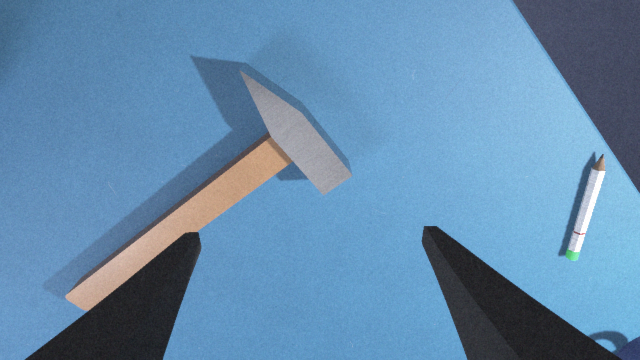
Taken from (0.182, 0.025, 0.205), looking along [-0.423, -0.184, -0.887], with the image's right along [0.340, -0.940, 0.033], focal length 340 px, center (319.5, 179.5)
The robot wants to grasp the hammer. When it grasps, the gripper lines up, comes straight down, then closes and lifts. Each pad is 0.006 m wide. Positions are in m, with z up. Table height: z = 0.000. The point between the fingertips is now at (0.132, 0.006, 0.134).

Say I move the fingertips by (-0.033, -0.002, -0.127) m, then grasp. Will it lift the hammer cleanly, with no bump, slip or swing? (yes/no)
no

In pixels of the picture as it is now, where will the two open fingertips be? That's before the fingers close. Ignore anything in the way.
(249, 155) and (340, 153)

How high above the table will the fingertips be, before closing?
0.008 m

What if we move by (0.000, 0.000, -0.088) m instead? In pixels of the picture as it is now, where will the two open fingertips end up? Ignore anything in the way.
(250, 127) and (368, 125)

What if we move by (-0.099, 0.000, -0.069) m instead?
(200, 299) and (303, 296)
